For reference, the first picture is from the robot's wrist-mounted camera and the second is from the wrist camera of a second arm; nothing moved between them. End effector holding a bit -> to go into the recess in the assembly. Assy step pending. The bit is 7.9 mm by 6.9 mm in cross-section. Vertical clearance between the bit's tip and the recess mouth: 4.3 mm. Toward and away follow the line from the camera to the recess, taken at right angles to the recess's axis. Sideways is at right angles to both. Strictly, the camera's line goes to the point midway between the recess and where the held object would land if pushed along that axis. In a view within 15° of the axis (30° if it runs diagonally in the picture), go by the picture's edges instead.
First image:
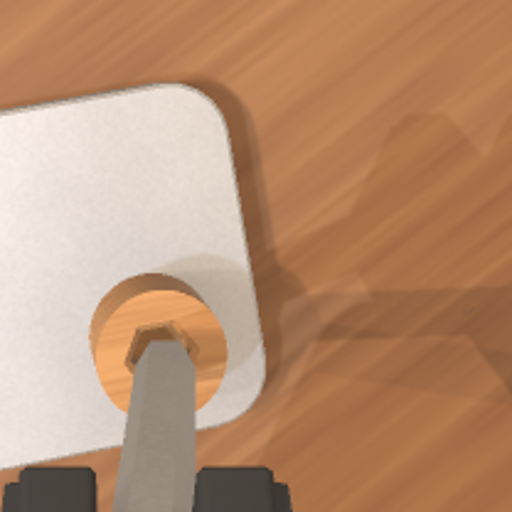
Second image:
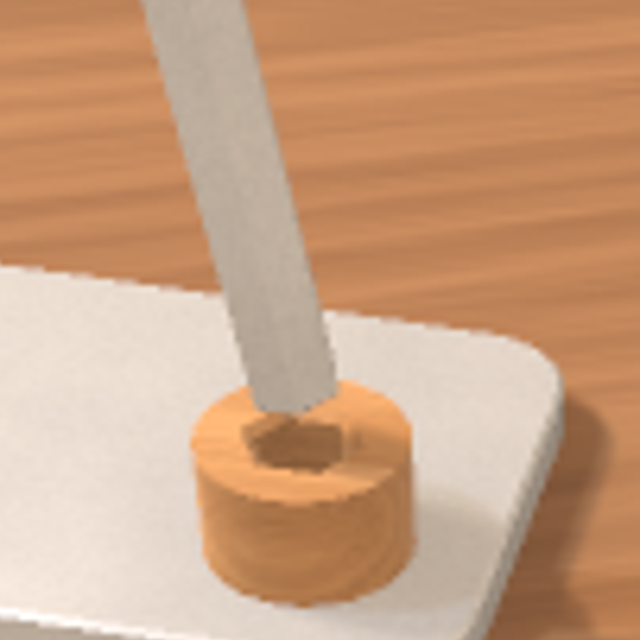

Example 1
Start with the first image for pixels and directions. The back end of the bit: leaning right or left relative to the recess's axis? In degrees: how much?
Left, 9°
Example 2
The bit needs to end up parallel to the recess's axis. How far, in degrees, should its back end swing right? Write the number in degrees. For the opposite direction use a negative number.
+9
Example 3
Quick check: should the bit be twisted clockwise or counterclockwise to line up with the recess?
counterclockwise
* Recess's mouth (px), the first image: (162, 356)
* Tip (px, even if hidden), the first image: (165, 365)
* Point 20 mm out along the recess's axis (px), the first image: (186, 403)
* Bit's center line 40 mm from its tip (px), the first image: (155, 488)
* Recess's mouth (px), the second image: (302, 437)
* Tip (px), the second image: (297, 393)
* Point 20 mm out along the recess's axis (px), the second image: (285, 222)
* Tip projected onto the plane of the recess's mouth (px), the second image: (300, 437)
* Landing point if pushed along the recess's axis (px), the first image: (160, 356)
